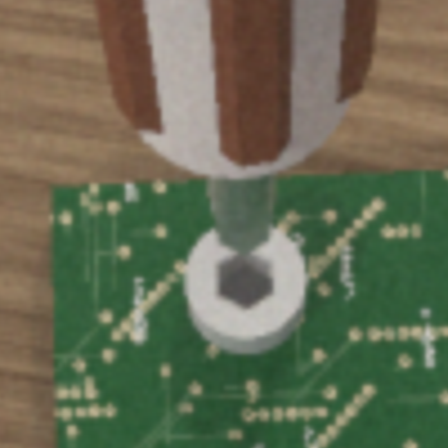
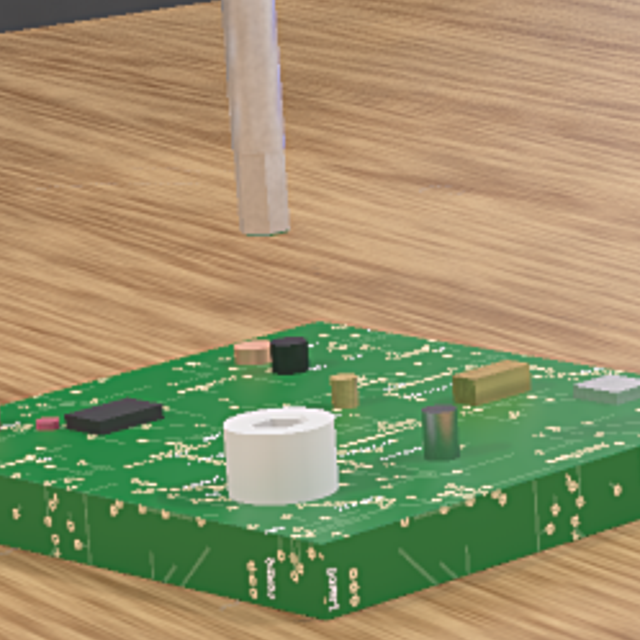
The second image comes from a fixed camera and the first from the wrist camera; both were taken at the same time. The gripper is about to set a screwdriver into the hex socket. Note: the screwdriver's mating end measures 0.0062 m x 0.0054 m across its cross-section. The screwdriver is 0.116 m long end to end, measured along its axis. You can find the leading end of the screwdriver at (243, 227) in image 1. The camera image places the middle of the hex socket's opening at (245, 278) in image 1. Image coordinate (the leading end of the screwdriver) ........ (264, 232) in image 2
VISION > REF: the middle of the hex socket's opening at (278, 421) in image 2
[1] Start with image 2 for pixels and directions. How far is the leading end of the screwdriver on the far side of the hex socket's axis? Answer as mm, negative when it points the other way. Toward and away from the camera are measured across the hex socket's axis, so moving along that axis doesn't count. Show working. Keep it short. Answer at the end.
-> Image 2: tip at (264, 232), hex socket at (278, 421)
Image 1: tip at (243, 227), hex socket at (245, 278)
Let g be the gap along the axis, d the offset away from image 2's camera, and s the offset to the right in image 2
s ≈ 0.1 mm
In image 2 it looks 22.1 mm out along the axis: 0.97 g + 0.23 d = 22.1
In image 1 it looks 0.0 mm across the axis (right is positive): 0.76 d - 0.65 s = 0.0
Solving: g = 22.8 mm, d = 0.1 mm
=> 0.1
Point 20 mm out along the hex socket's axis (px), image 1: (243, 233)
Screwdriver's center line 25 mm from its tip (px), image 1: (240, 158)
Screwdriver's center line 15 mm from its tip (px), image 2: (255, 106)
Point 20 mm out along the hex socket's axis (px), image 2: (266, 255)
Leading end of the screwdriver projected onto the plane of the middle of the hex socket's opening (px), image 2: (278, 420)
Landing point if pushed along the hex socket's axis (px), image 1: (245, 279)
